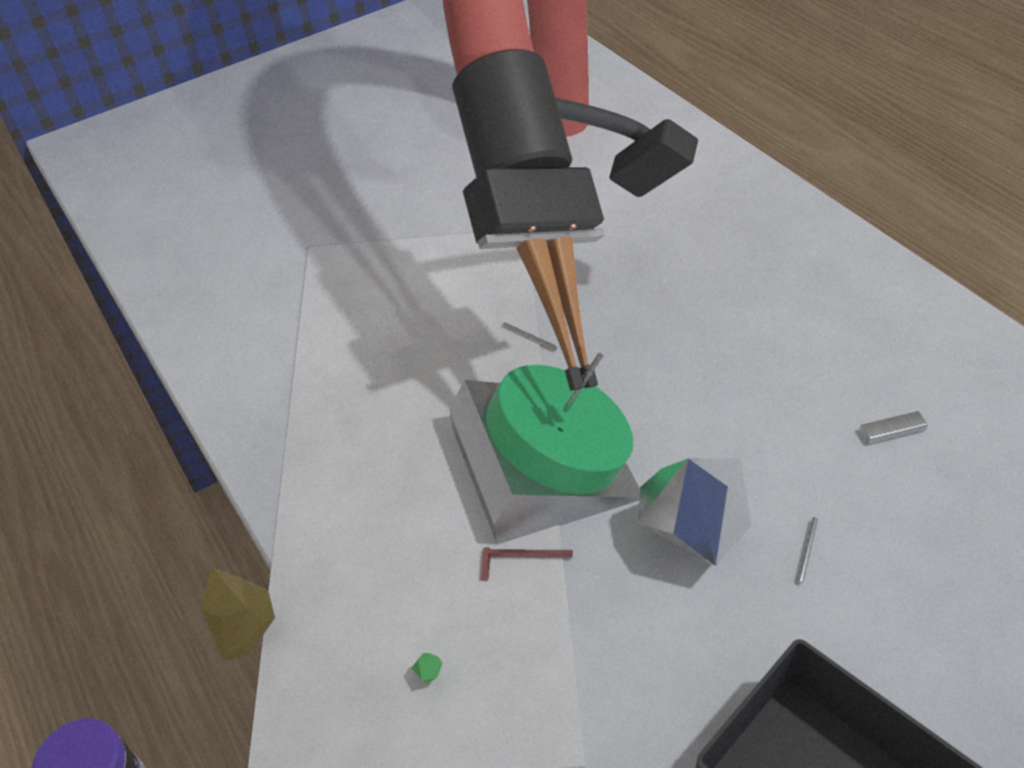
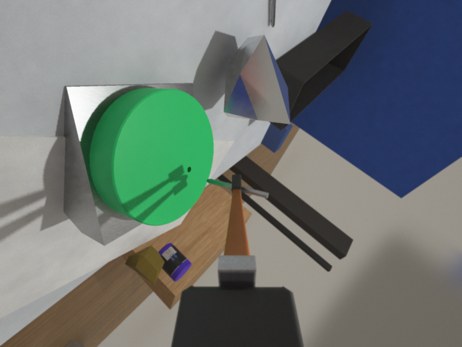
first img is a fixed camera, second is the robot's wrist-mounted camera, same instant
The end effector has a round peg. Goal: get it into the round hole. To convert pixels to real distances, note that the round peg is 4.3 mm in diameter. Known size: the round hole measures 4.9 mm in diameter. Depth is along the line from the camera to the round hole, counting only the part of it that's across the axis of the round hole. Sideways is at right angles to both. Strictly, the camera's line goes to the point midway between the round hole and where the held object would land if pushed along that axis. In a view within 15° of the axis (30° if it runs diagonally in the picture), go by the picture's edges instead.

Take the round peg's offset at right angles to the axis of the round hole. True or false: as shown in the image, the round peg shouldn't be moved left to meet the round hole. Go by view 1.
True
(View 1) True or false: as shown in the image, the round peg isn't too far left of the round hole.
False
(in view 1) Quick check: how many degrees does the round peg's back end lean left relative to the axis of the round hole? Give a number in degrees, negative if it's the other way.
-1
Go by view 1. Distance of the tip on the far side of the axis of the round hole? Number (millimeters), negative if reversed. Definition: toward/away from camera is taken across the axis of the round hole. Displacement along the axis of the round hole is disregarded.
-5
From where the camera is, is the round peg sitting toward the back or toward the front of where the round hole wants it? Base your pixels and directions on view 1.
front
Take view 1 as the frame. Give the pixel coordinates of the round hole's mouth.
(560, 429)
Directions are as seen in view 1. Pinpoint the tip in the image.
(564, 410)
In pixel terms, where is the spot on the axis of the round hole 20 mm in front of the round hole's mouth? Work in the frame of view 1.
(572, 409)
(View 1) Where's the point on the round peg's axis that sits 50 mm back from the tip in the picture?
(598, 358)
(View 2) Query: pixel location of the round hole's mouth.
(189, 169)
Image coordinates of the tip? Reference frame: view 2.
(207, 180)
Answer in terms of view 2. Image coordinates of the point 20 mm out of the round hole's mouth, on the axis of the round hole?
(207, 174)
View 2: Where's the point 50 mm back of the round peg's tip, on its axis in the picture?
(263, 194)
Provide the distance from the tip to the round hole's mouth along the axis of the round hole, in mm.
19 mm
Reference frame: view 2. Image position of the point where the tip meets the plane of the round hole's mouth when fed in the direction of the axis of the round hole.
(190, 176)
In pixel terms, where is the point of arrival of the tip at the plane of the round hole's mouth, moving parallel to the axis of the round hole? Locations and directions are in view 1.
(553, 429)
